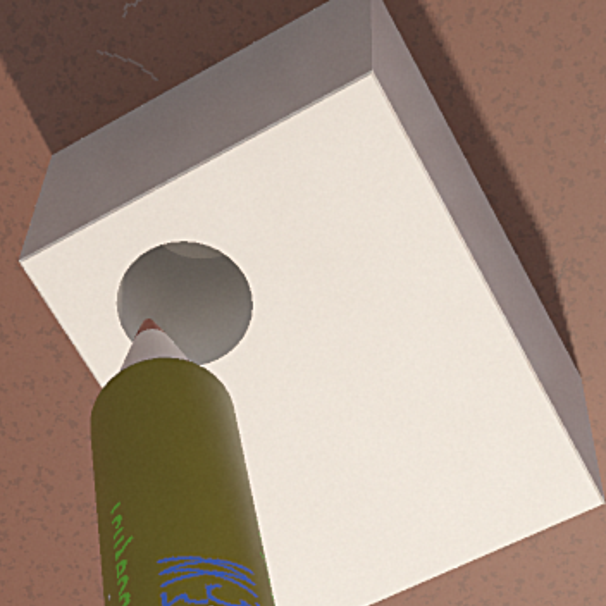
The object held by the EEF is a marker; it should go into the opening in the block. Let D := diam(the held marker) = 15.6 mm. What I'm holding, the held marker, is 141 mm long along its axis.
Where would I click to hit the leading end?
(148, 324)
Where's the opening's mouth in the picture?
(184, 305)
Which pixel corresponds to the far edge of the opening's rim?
(174, 365)
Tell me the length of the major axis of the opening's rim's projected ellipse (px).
136 px
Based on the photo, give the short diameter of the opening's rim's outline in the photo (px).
124 px
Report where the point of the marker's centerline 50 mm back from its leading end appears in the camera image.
(180, 543)
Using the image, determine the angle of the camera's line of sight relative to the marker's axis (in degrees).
25 degrees
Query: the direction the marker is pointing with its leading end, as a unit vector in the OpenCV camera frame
[-0.04, -0.56, 0.83]
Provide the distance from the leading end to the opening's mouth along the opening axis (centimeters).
3.5 cm
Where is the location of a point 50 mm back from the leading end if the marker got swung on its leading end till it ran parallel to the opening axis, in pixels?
(107, 548)
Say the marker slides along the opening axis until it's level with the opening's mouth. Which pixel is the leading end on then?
(169, 208)
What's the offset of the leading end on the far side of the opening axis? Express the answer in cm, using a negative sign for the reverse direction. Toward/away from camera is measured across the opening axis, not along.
-1.3
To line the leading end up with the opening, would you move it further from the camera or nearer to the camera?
Further
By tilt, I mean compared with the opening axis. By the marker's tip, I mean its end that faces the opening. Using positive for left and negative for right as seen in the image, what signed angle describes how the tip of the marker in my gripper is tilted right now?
8°
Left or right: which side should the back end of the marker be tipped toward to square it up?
Left
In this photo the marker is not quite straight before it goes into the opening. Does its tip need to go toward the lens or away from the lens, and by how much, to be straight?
Toward the lens, 2°
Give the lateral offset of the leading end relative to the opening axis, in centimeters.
1.4 cm
